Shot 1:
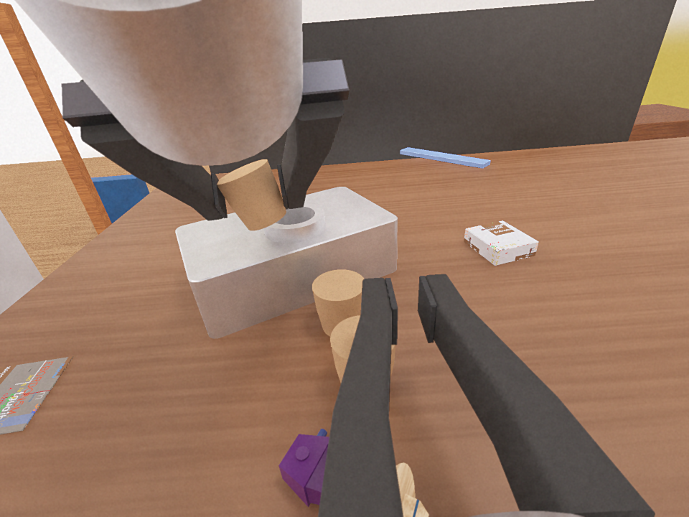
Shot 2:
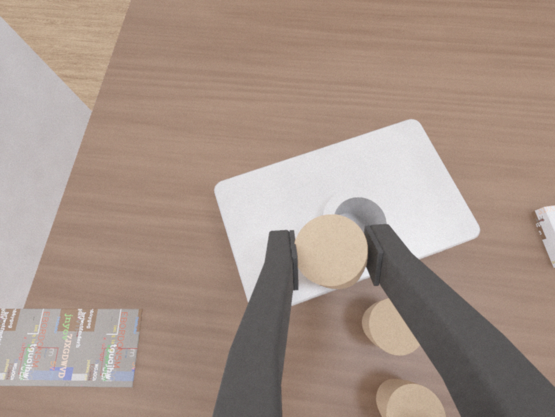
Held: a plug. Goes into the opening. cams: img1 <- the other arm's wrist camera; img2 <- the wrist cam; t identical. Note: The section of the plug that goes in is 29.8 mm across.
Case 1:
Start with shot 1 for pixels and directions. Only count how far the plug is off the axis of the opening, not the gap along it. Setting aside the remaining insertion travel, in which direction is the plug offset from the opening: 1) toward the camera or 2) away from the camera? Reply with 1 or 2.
1
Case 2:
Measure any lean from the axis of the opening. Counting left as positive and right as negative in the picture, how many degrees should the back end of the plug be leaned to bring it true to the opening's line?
-16°
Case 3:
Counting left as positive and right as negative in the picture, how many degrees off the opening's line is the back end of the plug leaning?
16°
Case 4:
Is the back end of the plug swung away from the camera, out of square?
Yes
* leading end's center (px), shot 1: [267, 219]
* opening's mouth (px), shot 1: [293, 215]
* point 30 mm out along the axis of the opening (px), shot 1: [286, 172]
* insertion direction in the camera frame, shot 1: [0.07, 0.85, 0.52]
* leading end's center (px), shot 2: [338, 263]
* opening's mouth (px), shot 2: [359, 221]
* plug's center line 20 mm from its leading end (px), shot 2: [333, 254]
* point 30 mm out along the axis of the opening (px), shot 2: [374, 204]
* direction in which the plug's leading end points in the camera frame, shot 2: [0.31, 0.35, 0.88]
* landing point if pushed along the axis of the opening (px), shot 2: [335, 266]
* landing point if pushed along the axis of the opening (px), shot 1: [270, 234]
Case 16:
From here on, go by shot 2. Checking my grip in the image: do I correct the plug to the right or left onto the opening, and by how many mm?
Right, 15.2 mm
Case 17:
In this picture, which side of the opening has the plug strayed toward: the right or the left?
It has strayed toward the left.
